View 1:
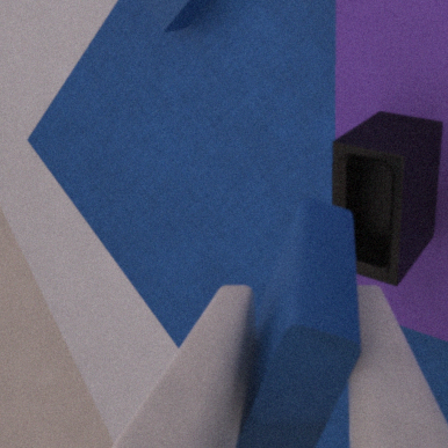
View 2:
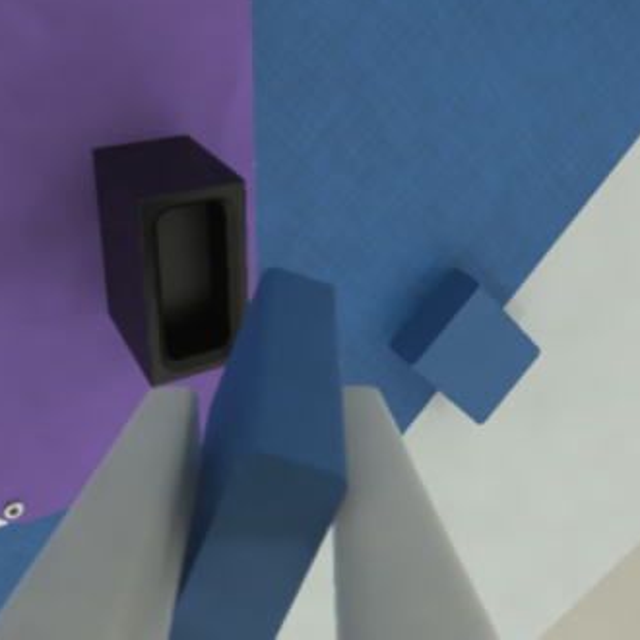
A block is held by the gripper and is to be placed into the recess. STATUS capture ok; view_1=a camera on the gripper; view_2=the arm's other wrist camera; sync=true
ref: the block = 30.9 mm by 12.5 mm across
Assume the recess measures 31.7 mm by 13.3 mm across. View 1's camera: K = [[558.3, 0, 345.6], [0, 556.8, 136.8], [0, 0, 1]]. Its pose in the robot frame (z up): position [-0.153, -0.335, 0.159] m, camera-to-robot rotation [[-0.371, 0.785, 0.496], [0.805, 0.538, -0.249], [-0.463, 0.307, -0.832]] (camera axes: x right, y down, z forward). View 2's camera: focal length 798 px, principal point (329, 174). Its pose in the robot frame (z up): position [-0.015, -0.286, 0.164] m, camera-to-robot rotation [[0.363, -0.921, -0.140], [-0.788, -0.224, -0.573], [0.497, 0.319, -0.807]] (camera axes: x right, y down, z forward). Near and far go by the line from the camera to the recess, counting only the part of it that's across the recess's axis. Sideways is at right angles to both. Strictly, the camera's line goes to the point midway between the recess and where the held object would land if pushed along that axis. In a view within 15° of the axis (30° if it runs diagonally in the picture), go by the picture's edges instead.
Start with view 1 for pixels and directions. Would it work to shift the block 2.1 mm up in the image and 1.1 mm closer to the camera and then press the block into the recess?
Not yet. That move goes the wrong way. Swing the block's rear end 22° up in the image and 19° farther from the camera, pivoting on its leading end. Turn it 20° counterclockwise, as seen from its rear end. Move the block 2.1 mm down in the image and 1.1 mm closer to the camera. Then push it straight in.
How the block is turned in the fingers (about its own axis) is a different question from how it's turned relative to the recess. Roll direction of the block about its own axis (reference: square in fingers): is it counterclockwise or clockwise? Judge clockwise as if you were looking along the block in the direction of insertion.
Clockwise
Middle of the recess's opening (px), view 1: (364, 216)
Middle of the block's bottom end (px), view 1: (306, 259)
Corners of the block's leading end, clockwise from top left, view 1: (303, 195), (355, 212), (309, 318), (260, 303)
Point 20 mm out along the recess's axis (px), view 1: (328, 251)
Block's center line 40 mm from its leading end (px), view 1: (295, 395)
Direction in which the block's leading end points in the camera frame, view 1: [-0.02, -0.36, 0.93]
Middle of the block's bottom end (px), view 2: (271, 354)
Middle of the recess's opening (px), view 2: (198, 286)
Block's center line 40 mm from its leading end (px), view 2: (254, 551)
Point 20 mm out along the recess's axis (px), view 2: (242, 338)
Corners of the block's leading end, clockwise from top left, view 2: (265, 263), (341, 287), (275, 438), (205, 417)
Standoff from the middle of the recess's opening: 26.0 mm
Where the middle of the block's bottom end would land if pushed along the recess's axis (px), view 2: (210, 285)
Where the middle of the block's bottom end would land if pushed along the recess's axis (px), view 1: (356, 212)
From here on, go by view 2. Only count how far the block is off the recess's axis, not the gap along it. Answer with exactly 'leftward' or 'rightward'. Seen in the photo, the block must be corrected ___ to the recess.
leftward
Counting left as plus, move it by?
1.7 mm
